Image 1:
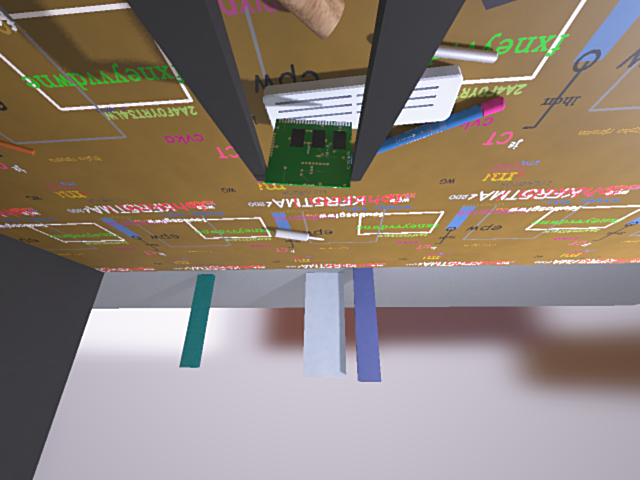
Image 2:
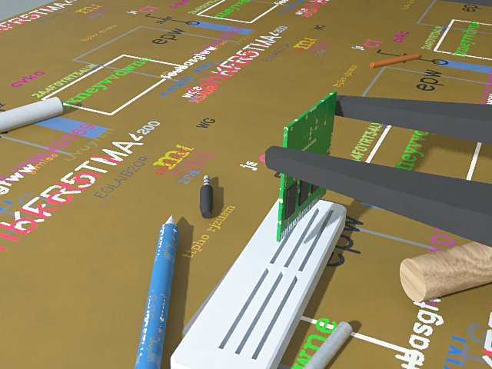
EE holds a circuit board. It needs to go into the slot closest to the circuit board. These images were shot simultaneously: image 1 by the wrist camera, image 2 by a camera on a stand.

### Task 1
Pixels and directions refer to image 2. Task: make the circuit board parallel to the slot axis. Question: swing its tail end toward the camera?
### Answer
Yes

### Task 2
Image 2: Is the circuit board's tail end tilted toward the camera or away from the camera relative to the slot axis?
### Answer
Away

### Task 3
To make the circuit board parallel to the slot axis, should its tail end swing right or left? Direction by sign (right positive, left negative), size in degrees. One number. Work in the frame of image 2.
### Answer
-1

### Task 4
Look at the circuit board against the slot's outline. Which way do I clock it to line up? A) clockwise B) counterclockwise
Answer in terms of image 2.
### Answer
B
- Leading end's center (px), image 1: [314, 120]
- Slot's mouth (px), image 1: [314, 108]
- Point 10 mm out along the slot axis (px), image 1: [313, 118]
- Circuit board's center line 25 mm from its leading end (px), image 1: [311, 148]
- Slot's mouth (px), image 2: [303, 235]
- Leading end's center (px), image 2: [302, 216]
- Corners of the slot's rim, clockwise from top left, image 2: [317, 207], [321, 207], [287, 267], [283, 266]
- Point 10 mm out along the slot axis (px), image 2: [305, 217]
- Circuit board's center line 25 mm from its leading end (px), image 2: [307, 168]
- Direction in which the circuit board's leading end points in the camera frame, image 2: [-0.04, 0.88, 0.46]
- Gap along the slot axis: 10.7 mm
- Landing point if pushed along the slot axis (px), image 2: [301, 234]
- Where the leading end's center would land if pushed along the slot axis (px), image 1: [314, 109]

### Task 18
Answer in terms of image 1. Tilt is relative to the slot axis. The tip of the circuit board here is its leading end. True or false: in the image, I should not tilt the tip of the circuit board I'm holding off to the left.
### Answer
False

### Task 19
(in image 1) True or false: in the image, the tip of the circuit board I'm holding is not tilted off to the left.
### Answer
True
